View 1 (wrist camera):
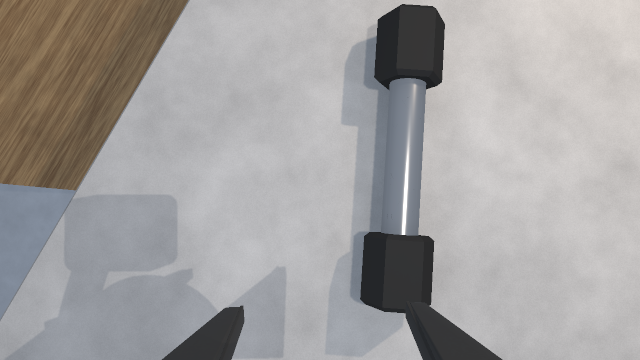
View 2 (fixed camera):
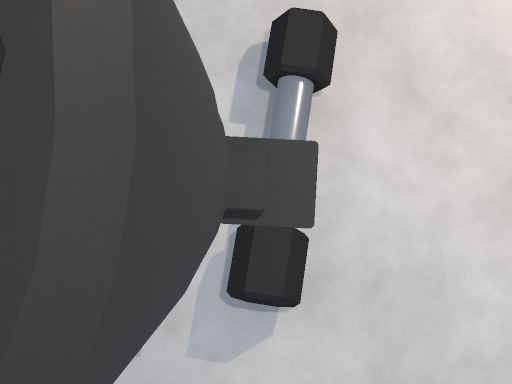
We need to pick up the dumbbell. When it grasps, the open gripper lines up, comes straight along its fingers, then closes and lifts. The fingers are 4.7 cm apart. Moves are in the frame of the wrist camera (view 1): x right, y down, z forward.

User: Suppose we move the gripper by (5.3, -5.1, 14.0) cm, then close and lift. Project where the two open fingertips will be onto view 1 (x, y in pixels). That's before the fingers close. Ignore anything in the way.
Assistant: (369, 161) and (443, 159)

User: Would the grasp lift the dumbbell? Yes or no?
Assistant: No

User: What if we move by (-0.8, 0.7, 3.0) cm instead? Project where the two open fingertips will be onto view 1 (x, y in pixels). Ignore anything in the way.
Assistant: (236, 306) and (365, 303)

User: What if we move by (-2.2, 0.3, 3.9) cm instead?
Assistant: (205, 287) and (327, 284)

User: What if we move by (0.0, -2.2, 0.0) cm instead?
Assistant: (244, 239) and (405, 234)
